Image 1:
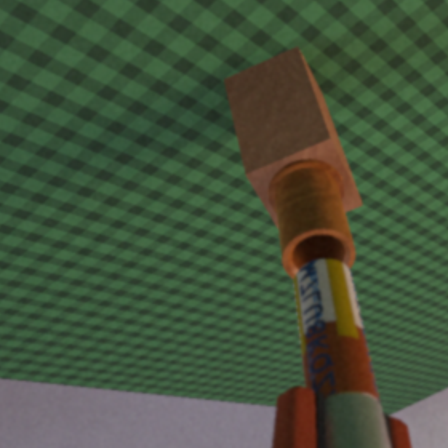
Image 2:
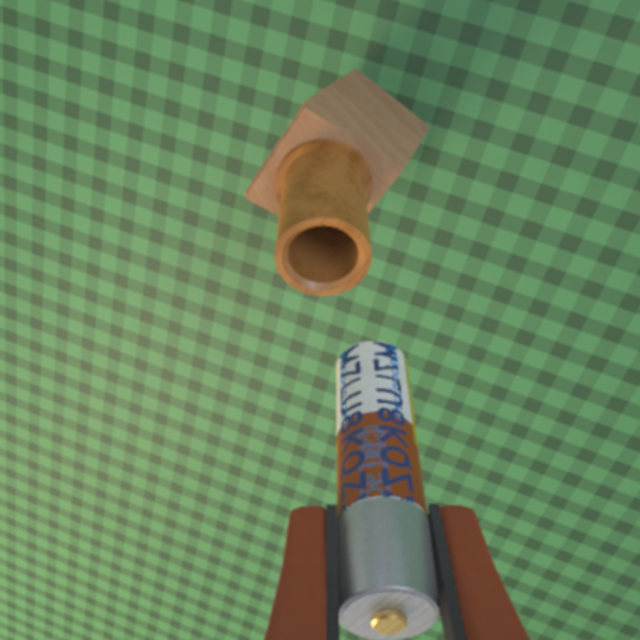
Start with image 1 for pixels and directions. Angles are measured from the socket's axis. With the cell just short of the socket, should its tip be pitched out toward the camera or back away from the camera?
Back away from the camera
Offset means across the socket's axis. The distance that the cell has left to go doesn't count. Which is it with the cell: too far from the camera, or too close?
Too close to the camera, 14.2 mm.
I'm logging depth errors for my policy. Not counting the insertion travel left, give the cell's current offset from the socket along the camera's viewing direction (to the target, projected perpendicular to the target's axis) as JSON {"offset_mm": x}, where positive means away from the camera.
{"offset_mm": -14.2}
